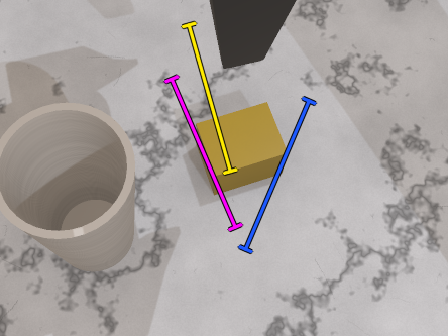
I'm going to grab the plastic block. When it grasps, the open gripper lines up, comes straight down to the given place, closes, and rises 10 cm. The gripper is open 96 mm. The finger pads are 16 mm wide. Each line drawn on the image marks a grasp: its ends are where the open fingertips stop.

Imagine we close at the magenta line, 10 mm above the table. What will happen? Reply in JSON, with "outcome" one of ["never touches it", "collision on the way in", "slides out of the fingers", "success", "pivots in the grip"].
{"outcome": "success"}
